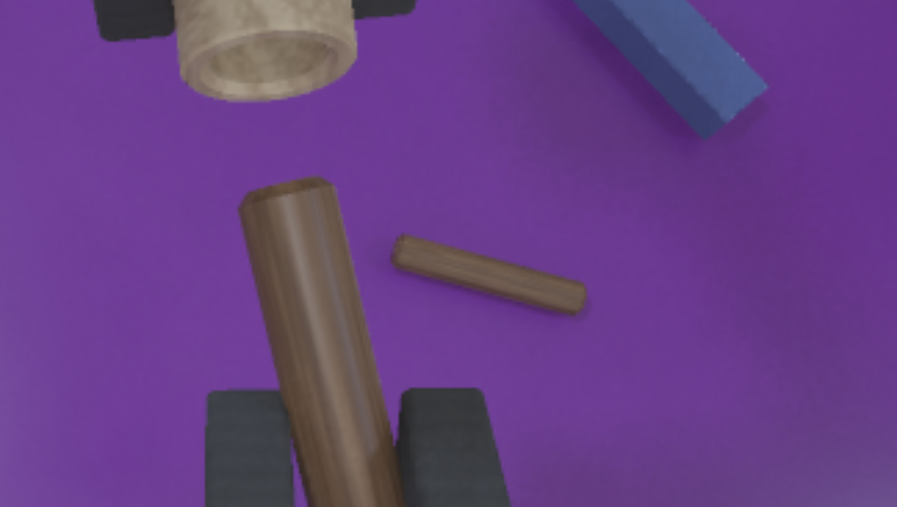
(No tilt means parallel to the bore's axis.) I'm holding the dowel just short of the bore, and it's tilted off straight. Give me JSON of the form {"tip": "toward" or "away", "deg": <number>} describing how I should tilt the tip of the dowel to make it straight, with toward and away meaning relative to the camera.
{"tip": "away", "deg": 15}

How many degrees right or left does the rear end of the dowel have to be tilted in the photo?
7° left.

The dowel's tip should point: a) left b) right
b

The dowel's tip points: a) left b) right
a
